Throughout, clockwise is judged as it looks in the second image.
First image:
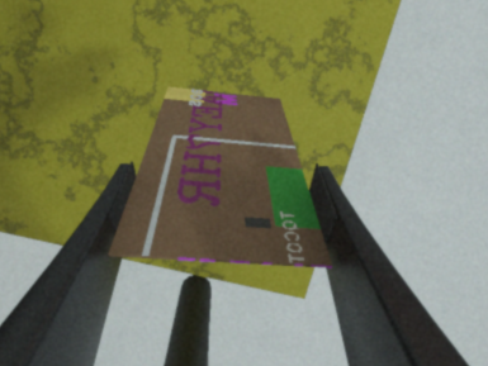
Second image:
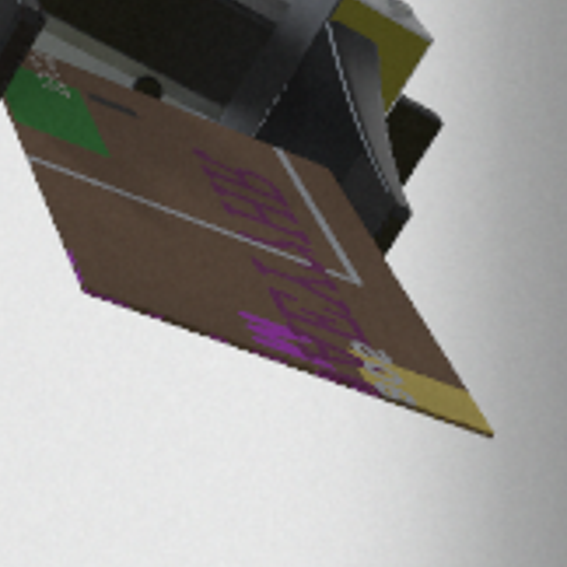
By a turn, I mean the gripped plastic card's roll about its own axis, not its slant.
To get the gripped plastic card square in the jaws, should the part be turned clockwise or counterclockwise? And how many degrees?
clockwise, 6 deg
